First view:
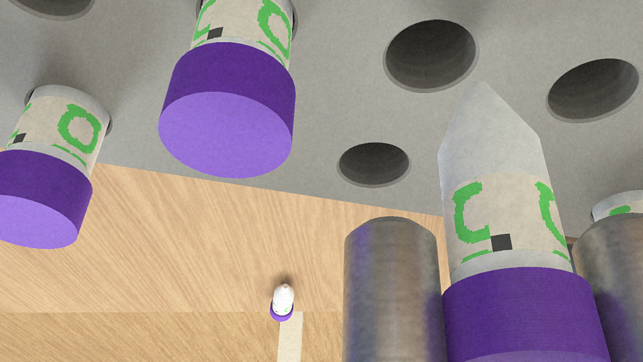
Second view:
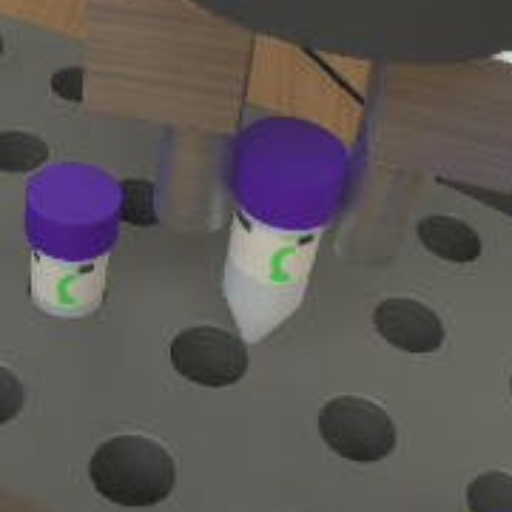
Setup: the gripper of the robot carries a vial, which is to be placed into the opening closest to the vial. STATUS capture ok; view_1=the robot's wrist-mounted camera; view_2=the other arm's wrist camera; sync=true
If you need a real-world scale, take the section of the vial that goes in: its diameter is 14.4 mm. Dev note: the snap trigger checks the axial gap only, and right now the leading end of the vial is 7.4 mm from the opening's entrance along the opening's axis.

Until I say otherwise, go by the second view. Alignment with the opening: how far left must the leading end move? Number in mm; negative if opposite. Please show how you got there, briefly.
Leading end at [251, 335], opening at [209, 353]
Gap along the axis ≈ 7.4 mm
Pushed straight in, it lands at [244, 361]
Its miss has a component of 35.1 px right
Scale that way ≈ 5.31 px/mm
Offset = 35.1 / 5.31 = 6.6 mm
Answer: +6.6
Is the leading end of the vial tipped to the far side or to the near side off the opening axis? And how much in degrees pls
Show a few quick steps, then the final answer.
If it were straight, the vial would be seen about 43° from end-on
It's seen about 42° from end-on
Its tail end leans 43 - 42 = 1° to the near side, so its leading end points to the far side
Answer: 1 degree to the far side
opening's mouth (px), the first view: [430, 58]
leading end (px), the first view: [476, 88]
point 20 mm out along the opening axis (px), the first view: [443, 150]
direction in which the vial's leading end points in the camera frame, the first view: [0.04, -0.81, 0.58]
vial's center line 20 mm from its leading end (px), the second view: [269, 259]
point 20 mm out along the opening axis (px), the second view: [226, 279]
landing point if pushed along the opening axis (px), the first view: [470, 57]
